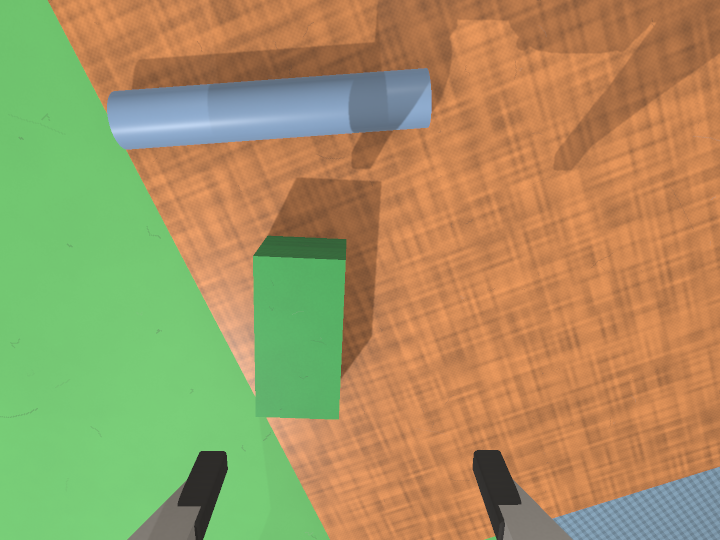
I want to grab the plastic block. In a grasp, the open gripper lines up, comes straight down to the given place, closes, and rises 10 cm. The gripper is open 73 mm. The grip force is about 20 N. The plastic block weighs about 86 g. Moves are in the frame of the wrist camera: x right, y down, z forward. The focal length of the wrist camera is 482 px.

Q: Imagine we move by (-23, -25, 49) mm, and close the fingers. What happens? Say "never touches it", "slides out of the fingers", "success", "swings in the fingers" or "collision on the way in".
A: never touches it

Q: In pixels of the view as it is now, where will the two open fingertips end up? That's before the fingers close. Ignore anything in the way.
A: (203, 349) and (386, 350)

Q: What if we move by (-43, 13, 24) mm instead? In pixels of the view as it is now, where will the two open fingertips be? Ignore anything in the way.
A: (120, 472) and (332, 471)

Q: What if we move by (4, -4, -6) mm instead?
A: (235, 455) and (491, 454)
